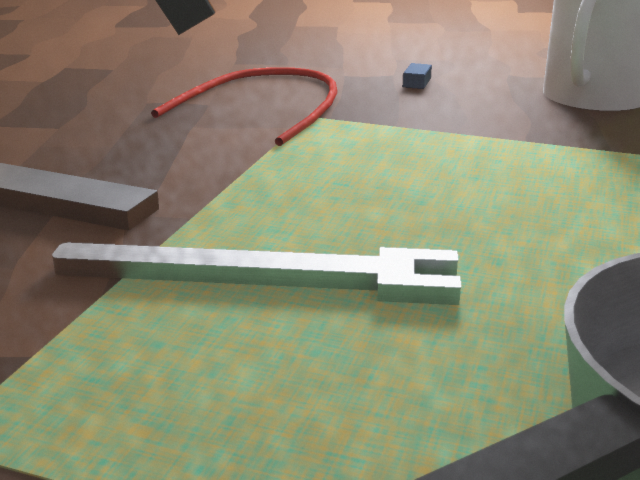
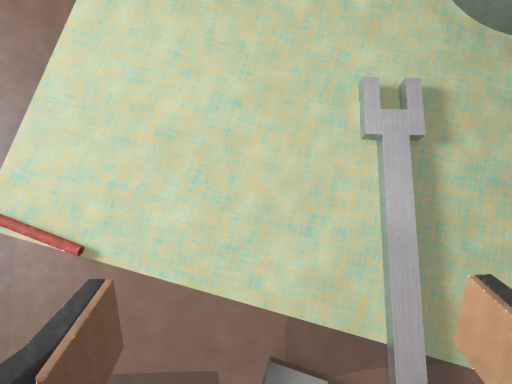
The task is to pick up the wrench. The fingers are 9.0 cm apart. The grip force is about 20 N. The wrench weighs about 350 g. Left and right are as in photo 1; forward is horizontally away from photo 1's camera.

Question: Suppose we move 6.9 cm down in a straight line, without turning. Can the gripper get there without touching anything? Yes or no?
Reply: Yes
